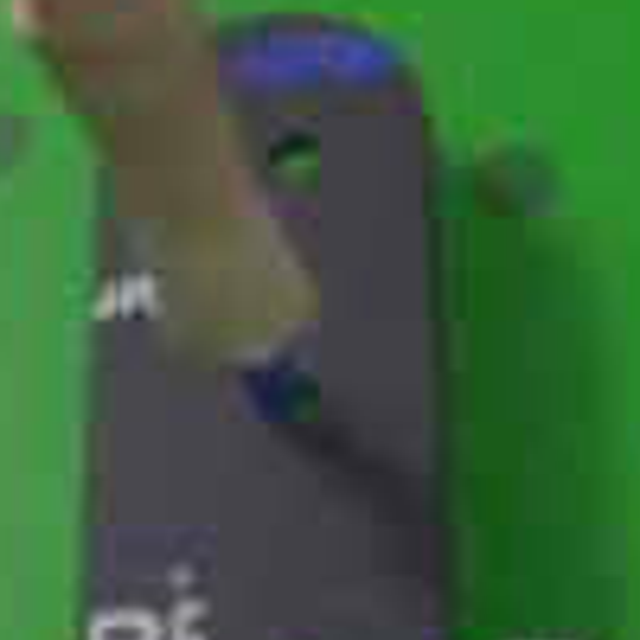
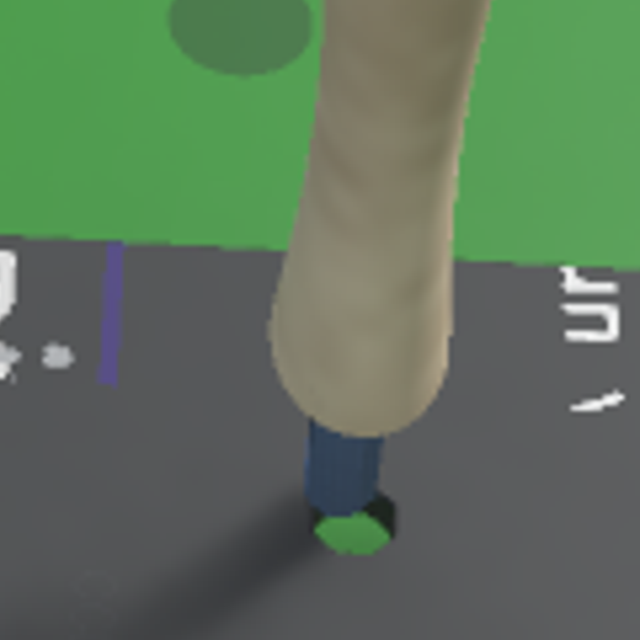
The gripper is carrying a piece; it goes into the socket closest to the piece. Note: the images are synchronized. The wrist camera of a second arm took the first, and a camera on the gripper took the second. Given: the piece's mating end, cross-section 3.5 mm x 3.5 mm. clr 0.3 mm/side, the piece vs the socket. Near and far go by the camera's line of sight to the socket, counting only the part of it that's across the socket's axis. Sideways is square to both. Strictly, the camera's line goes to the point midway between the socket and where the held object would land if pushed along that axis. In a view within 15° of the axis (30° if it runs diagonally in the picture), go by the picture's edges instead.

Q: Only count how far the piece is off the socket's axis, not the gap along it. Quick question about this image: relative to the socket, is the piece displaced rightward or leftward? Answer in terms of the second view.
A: It's displaced leftward.

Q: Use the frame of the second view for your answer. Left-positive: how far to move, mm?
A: -1 mm

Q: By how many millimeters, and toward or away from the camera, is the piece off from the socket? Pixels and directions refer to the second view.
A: 1 mm away from the camera.
